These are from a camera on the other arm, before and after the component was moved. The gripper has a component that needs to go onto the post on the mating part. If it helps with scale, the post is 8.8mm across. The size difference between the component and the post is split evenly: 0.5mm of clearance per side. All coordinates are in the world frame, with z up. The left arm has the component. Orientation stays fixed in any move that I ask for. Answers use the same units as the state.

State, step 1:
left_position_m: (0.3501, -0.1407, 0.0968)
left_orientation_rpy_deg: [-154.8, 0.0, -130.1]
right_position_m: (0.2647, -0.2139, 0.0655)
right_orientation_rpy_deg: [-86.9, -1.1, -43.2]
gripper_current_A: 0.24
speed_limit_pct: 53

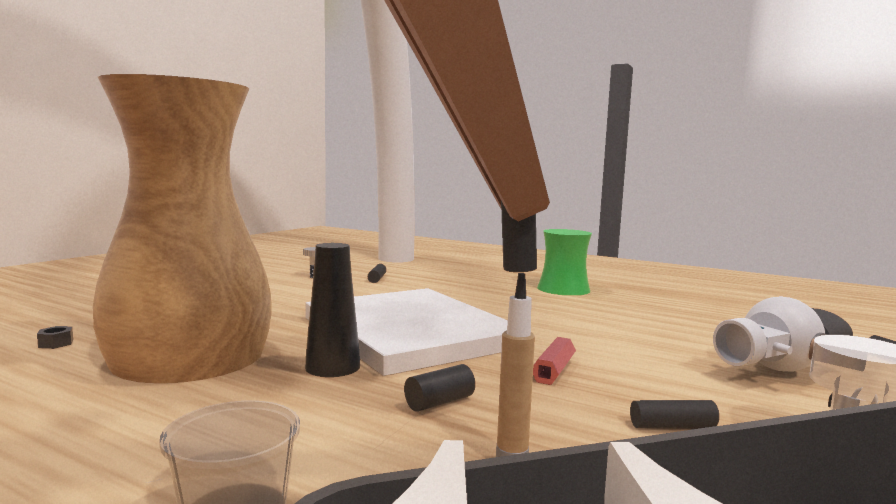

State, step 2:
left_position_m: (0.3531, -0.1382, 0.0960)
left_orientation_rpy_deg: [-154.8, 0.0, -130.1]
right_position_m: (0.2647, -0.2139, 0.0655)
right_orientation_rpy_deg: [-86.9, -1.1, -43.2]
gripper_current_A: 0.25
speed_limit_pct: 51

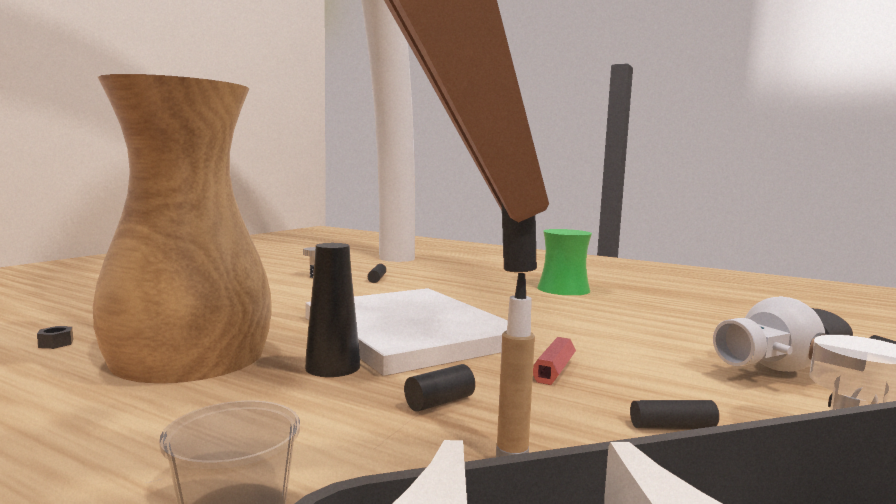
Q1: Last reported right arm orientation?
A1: [-86.9, -1.1, -43.2]

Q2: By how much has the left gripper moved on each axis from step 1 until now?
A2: (0.0030, 0.0025, -0.0008)
